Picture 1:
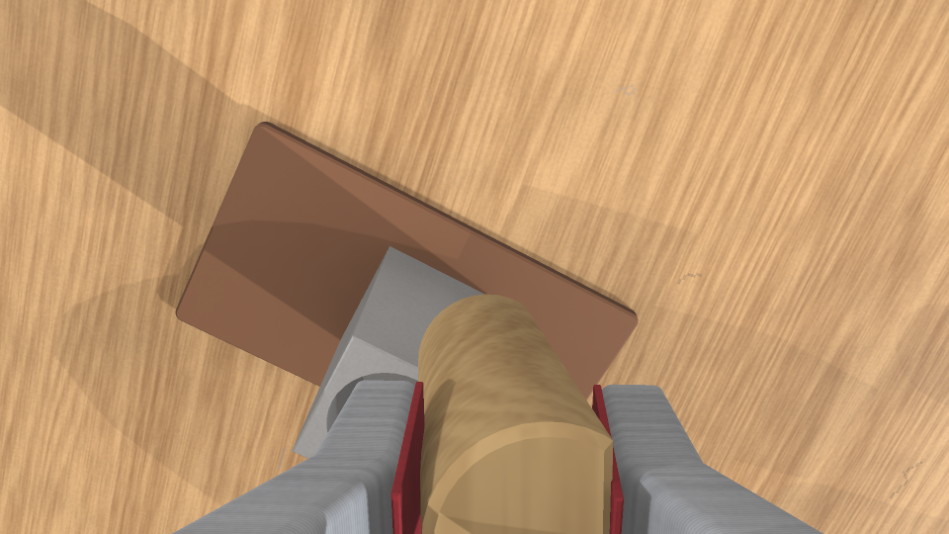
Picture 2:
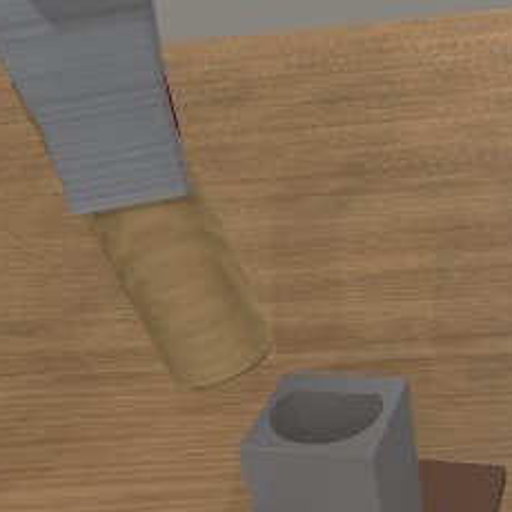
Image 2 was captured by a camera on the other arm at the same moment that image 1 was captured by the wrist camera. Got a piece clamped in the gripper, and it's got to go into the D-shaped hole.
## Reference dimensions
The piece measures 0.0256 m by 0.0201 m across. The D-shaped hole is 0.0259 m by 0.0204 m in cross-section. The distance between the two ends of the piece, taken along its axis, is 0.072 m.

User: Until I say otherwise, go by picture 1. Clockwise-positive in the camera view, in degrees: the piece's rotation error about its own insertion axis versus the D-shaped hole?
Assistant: -28°
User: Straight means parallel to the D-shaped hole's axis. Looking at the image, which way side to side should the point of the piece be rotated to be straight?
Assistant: Right
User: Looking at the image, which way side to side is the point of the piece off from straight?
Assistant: Left
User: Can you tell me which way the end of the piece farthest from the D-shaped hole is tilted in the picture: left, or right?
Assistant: Right
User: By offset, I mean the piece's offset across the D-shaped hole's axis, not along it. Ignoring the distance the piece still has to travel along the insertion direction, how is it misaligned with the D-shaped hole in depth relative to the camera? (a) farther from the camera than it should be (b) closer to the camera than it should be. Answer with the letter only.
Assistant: b
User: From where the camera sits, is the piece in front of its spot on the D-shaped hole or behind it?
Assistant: in front
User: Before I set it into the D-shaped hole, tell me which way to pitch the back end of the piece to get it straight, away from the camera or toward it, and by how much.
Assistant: Away from the camera by 13°
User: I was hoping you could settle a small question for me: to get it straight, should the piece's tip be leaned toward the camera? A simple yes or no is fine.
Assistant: Yes
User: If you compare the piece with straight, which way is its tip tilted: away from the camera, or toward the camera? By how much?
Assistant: Away from the camera, 13 degrees
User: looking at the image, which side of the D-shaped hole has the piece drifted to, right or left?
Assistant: right
